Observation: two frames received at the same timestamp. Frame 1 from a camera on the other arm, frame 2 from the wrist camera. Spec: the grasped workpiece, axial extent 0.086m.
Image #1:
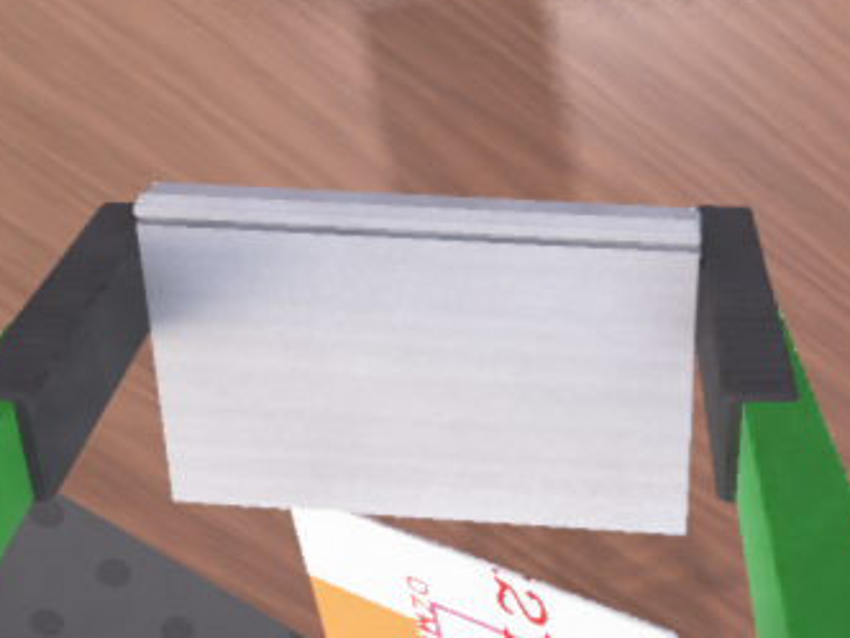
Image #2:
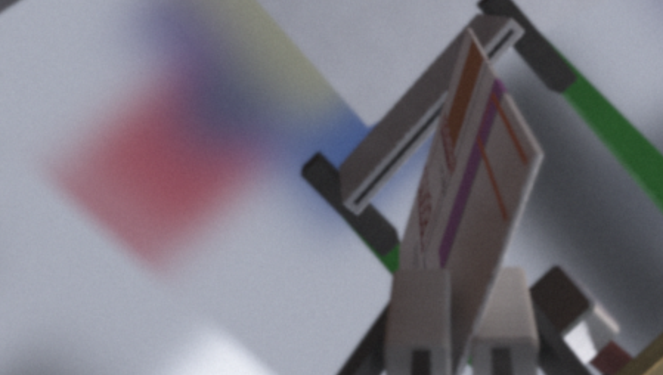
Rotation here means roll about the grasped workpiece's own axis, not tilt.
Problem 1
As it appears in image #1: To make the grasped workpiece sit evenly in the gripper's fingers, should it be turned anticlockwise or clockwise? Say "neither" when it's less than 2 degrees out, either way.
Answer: Clockwise

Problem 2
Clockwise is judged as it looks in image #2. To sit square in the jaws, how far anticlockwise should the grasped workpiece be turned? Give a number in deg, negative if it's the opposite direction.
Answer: 19

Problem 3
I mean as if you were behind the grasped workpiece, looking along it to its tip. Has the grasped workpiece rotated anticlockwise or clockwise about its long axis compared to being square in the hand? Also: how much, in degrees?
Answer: 19 degrees clockwise

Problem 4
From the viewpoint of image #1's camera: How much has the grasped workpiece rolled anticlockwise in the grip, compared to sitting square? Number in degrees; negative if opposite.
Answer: 19
